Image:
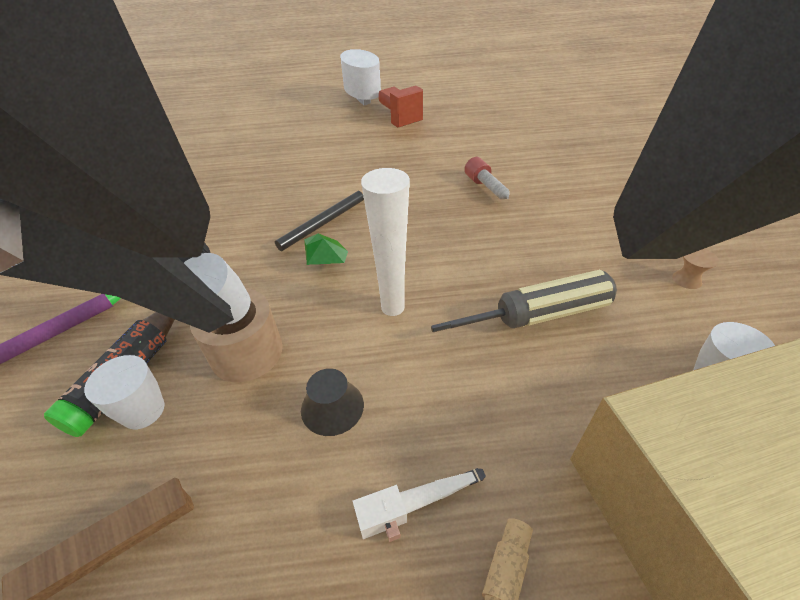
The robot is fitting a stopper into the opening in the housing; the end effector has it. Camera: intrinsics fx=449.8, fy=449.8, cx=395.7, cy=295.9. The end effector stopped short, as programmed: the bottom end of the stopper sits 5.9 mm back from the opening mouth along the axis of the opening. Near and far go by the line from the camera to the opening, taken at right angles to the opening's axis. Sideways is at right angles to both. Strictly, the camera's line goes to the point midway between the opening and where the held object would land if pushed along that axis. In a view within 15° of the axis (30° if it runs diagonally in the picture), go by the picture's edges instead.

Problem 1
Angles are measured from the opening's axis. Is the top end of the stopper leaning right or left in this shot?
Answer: Left.
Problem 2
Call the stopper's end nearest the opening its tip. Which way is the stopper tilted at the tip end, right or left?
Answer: Right
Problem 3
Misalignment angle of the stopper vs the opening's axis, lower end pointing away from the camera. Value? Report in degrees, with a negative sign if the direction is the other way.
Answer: 11.8
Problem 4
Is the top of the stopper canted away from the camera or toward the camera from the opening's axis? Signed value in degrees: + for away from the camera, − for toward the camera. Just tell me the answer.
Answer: -11.8
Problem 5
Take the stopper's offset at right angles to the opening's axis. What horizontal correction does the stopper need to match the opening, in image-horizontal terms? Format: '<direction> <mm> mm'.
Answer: left 2 mm
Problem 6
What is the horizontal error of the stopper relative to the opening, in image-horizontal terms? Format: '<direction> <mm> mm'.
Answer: right 2 mm
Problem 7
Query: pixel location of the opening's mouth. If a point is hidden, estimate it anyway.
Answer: (230, 315)
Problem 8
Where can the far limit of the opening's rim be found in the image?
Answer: (223, 299)
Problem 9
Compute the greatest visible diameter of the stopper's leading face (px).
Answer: 42 px
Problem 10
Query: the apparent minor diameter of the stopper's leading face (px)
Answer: 32 px
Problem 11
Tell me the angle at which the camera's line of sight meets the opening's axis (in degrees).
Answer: 47.0°
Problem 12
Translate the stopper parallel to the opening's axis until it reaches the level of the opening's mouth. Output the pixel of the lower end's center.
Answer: (234, 313)
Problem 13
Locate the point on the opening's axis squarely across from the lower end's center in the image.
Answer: (226, 306)
